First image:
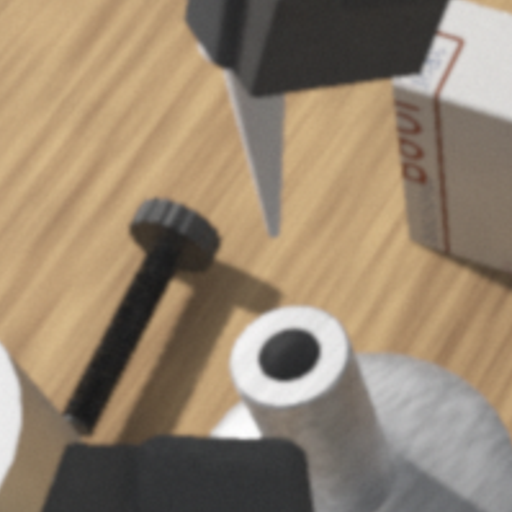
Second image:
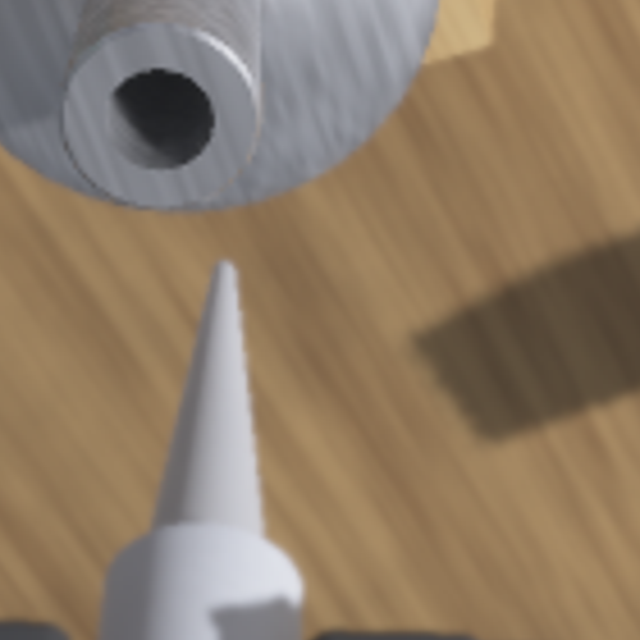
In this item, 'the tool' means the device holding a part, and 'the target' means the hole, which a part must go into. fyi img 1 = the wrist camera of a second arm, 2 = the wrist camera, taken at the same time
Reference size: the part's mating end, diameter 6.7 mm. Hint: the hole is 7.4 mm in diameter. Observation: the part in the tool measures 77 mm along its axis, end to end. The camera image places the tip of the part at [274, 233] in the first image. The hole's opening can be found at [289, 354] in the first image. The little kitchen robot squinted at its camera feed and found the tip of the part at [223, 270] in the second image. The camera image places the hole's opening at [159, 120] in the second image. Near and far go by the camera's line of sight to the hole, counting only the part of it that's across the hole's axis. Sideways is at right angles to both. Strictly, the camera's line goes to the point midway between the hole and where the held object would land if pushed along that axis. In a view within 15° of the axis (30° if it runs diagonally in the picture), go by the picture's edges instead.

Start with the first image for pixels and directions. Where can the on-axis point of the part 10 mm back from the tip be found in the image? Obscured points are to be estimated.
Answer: [266, 167]
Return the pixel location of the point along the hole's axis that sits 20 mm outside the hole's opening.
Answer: [243, 246]
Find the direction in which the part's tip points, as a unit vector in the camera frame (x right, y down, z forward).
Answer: [-0.03, 0.61, 0.79]
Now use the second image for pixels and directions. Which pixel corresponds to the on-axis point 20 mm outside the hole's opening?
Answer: [143, 249]
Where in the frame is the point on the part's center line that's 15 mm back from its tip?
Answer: [213, 429]
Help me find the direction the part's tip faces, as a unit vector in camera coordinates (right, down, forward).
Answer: [0.03, -0.70, 0.71]
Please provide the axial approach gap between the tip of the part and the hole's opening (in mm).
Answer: 14
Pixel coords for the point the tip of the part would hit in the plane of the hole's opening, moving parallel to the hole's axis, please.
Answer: [226, 178]
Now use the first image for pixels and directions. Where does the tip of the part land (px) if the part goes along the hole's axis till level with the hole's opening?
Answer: [304, 309]
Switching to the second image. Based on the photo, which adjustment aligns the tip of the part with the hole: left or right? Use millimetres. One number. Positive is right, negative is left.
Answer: -5
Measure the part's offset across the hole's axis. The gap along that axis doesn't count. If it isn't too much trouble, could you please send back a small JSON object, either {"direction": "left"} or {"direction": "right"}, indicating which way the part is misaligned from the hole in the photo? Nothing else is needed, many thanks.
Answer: {"direction": "right"}
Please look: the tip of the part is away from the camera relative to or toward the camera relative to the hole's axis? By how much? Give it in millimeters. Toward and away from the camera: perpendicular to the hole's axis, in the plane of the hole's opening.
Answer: 4 mm away
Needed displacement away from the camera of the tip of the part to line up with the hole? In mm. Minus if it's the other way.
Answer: -4
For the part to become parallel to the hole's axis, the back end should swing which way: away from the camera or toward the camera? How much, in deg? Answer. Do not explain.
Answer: 10° toward
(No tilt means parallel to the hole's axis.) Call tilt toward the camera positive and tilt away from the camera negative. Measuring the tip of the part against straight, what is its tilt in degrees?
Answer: +10°
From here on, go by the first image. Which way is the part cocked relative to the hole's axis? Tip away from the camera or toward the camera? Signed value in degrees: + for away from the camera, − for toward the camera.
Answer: 0
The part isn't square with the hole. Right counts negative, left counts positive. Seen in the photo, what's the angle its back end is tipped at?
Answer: -10°
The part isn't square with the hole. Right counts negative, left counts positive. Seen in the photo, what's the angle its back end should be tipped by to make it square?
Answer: 10°
